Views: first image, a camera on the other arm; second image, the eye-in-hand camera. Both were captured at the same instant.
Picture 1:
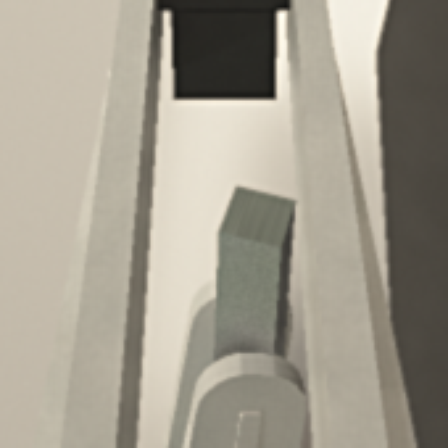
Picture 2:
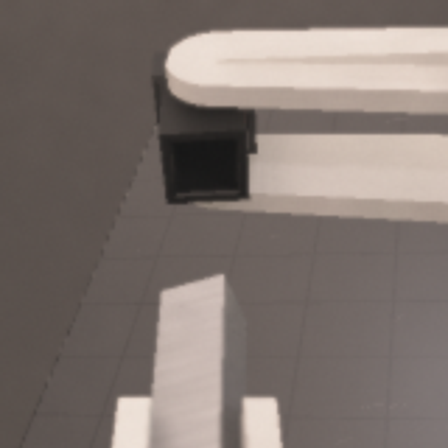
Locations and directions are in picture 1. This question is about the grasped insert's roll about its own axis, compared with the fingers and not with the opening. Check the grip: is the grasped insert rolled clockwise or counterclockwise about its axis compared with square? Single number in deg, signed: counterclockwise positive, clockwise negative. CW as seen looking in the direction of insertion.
+21
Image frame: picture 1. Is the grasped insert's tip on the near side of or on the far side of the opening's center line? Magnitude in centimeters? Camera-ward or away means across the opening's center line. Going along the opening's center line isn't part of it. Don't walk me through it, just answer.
0.0 cm
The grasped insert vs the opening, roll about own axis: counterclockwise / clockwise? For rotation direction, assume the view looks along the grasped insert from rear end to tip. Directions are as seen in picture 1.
counterclockwise
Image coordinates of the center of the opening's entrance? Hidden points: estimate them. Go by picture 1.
[224, 66]
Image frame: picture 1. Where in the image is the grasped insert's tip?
[257, 215]
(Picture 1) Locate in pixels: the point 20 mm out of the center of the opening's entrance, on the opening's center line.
[225, 179]
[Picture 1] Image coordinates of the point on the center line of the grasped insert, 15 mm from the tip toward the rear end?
[253, 287]
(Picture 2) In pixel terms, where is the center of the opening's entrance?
[205, 168]
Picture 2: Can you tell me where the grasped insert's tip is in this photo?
[204, 306]
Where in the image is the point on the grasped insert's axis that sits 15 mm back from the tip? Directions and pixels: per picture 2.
[201, 381]
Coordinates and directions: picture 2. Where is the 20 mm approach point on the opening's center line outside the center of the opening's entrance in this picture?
[204, 249]
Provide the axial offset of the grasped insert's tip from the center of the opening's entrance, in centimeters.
2.7
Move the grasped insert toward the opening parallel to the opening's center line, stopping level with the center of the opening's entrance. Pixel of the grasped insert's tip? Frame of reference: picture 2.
[206, 192]
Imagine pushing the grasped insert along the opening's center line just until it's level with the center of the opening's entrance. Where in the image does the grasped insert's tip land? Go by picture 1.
[259, 65]
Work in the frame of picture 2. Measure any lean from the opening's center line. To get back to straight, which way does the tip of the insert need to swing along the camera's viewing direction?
Toward the camera
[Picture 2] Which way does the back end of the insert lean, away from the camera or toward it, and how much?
Toward the camera, 2 degrees.
